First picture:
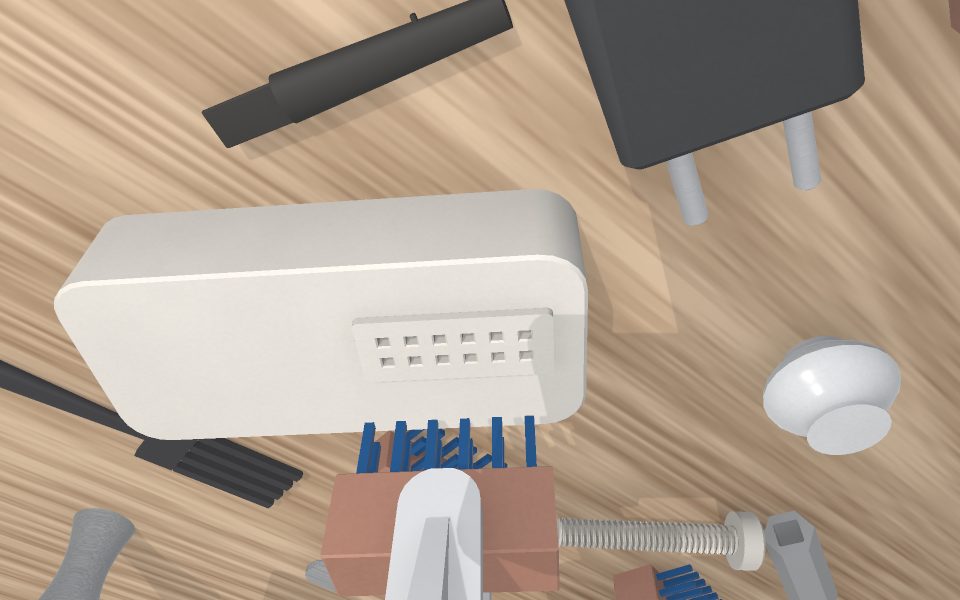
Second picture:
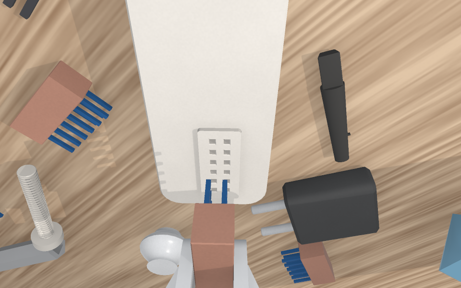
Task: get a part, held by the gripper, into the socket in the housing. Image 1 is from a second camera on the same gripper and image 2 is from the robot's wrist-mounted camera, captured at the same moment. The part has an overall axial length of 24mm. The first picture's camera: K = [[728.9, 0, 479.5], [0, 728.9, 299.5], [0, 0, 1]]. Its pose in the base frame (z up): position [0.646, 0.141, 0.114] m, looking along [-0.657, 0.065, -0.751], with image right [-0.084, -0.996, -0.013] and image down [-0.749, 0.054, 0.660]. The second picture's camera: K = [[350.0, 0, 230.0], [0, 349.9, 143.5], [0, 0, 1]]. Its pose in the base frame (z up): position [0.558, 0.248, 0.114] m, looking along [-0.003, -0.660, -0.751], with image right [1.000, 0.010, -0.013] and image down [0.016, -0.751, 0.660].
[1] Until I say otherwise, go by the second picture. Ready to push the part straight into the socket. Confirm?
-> Yes. It's lined up and straight, so push it straight in.

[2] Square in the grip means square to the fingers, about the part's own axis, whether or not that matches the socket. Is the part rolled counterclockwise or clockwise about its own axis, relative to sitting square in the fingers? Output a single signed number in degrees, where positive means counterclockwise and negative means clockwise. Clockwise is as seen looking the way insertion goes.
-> 0
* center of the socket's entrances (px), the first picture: (455, 349)
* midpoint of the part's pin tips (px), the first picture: (451, 432)
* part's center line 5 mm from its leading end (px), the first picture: (449, 457)
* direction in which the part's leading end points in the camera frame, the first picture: [0.01, -0.66, 0.75]
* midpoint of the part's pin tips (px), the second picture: (217, 207)
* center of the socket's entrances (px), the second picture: (219, 167)
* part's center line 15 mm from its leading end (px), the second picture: (215, 246)
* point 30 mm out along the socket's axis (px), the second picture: (216, 236)
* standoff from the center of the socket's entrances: 18.5 mm
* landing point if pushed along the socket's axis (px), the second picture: (219, 167)
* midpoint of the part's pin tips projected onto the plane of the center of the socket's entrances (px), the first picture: (455, 350)
